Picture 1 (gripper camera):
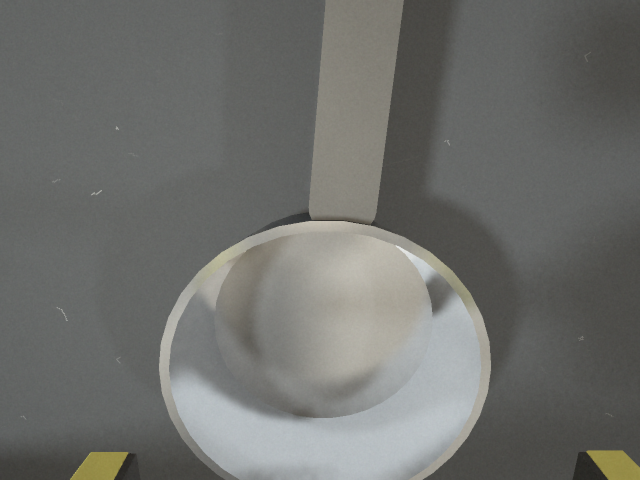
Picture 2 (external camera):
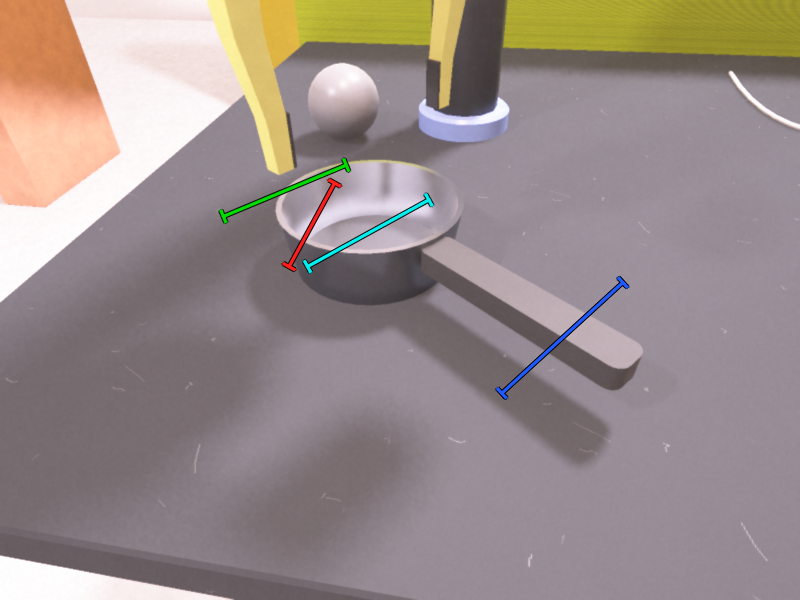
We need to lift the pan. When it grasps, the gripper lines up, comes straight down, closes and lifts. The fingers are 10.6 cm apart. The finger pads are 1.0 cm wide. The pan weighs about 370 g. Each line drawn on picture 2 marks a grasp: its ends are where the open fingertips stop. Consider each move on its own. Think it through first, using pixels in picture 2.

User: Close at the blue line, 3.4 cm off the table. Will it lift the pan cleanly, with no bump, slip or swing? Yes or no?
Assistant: Open fingertips: [501, 393] and [622, 282]
Way in: clear.
The fingers overlap it by 0.5 cm from their tips.
Width at the pads: 2.2 cm
Once gripped, the pads press on it head-on.
Weight: about 370 g
Center of mass: [383, 243], 13.9 cm horizontally from the middle of where it's gripped
That's more twist than the pads can resist.
Answer: No

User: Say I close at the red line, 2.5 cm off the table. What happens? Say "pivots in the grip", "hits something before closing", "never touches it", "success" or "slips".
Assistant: Open fingertips: [289, 266] and [334, 183]
Way in: clear.
The fingers overlap it by 1.8 cm from their tips.
They meet a corner or a slope.
That's too steep for friction to hold.
Answer: slips
